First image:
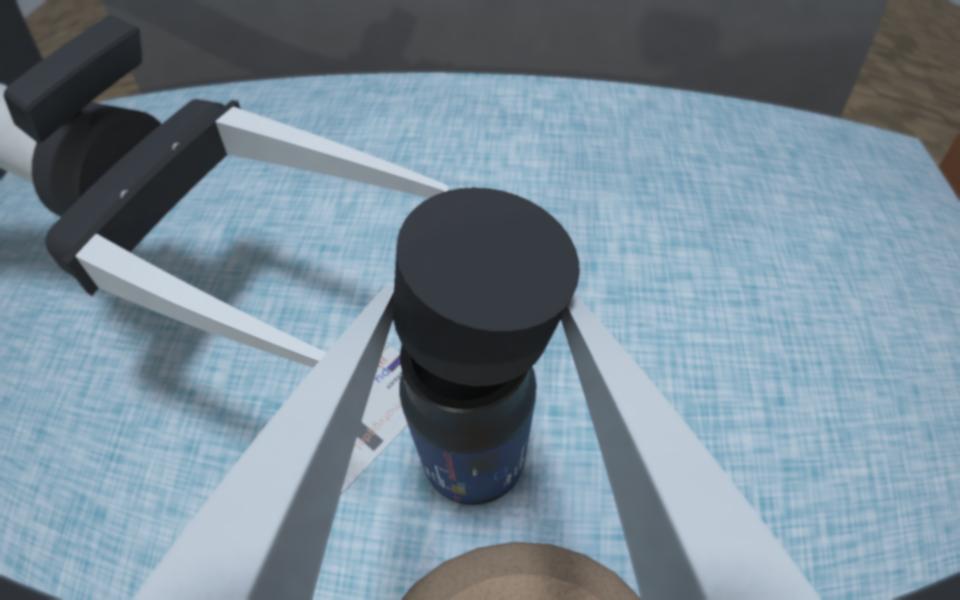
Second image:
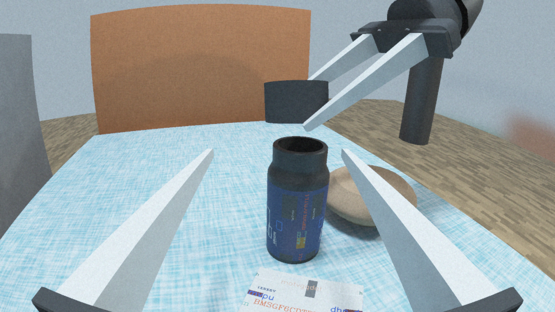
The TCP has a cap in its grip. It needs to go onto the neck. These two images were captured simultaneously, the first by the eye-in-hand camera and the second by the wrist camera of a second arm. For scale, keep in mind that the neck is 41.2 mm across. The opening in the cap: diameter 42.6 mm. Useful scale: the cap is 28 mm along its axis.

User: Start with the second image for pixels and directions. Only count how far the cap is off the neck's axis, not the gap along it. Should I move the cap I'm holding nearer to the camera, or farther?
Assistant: I should move it nearer.

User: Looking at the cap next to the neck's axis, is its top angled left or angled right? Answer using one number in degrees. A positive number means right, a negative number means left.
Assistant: -4.5

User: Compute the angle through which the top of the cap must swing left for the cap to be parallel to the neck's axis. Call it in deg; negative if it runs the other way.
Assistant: -4.5

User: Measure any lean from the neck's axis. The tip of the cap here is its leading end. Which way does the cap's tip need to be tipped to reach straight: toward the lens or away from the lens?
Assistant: Away from the lens, by 9.5°.
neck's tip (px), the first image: (464, 351)
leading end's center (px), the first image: (472, 314)
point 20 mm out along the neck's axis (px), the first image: (461, 315)
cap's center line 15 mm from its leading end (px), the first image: (481, 282)
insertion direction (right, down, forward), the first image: [0.02, 0.59, 0.81]
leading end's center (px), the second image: (297, 120)
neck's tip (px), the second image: (300, 144)
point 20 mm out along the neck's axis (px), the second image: (302, 117)
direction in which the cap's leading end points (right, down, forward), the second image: [0.03, 0.98, 0.21]
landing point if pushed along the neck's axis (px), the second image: (295, 143)
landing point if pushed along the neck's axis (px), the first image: (474, 344)

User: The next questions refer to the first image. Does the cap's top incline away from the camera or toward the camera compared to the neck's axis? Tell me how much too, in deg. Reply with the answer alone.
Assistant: 1.3° toward

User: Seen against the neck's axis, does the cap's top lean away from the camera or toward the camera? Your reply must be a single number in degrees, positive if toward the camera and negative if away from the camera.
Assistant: 1.3
